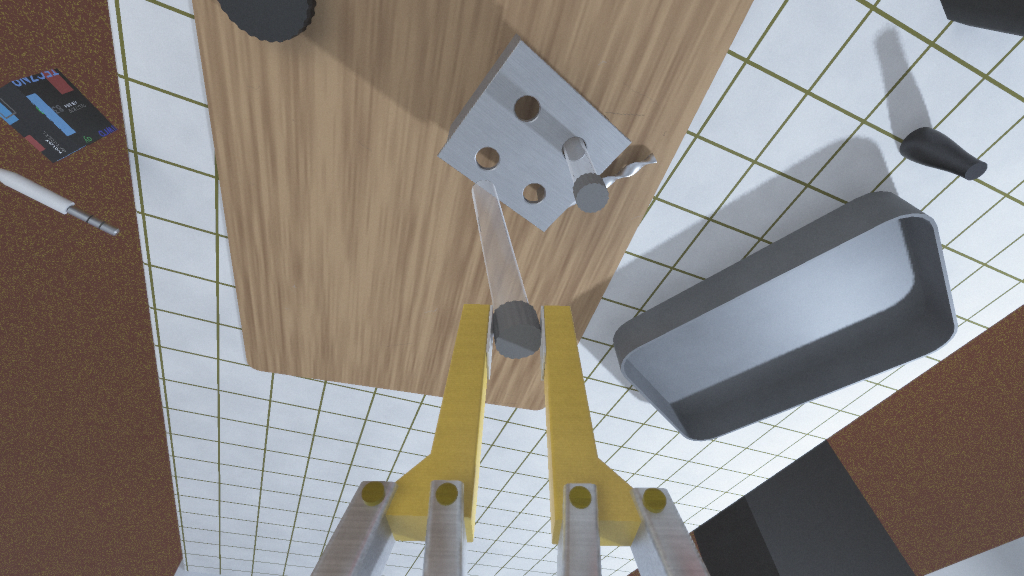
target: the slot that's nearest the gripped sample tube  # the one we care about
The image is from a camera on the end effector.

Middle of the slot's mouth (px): (487, 159)
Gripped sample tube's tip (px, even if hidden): (483, 190)
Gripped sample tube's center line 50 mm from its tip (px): (496, 243)
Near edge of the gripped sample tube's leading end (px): (484, 180)
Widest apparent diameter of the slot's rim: 24 px
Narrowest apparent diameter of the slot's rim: 23 px
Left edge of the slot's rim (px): (475, 158)
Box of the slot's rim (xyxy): [475, 147, 499, 170]
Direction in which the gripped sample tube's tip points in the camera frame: [-0.15, -0.61, 0.78]
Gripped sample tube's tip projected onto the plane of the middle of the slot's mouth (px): (485, 159)
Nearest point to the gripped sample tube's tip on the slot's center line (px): (486, 189)
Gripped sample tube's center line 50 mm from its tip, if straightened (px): (480, 245)

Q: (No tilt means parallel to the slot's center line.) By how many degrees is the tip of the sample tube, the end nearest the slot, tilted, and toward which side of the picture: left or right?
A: 7° to the left

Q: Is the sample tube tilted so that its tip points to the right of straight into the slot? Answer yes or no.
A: no

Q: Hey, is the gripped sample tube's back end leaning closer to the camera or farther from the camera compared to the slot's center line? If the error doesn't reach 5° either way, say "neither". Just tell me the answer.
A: neither
